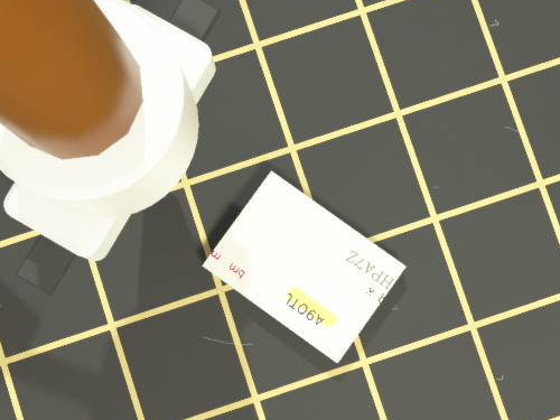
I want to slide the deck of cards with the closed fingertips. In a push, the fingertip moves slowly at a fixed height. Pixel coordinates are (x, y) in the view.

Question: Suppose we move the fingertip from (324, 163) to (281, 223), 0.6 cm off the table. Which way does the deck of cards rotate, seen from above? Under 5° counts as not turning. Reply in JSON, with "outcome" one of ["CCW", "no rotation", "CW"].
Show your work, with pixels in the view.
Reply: In the view, it goes mostly down.
The center of mass is at (304, 267).
The push's line passes left of the center of mass.
Pushing down, left of the center of mass, turns it counterclockwise.
Answer: {"outcome": "CCW"}
